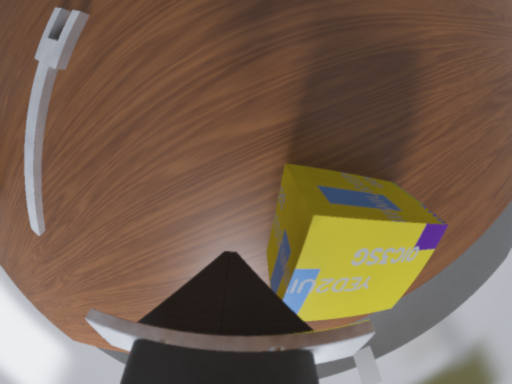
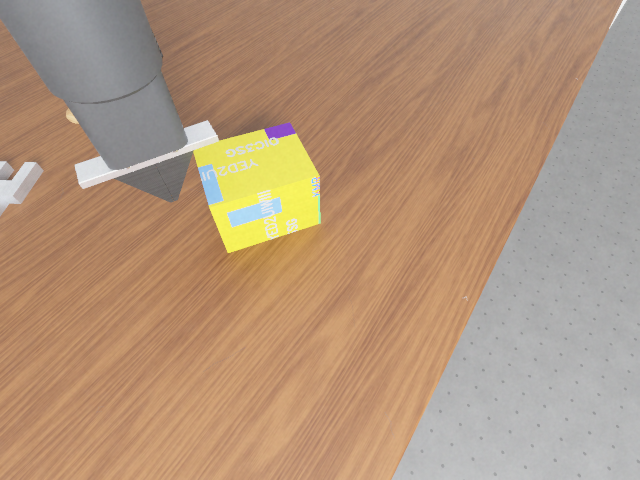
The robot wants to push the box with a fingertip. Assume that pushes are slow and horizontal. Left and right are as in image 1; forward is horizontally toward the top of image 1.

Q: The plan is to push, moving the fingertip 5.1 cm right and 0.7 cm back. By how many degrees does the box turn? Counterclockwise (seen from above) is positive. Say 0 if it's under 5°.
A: 0

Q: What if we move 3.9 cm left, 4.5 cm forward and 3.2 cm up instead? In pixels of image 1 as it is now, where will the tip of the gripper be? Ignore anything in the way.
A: [91, 205]

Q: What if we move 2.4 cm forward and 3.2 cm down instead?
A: [232, 186]

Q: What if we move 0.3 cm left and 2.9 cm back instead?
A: [230, 290]
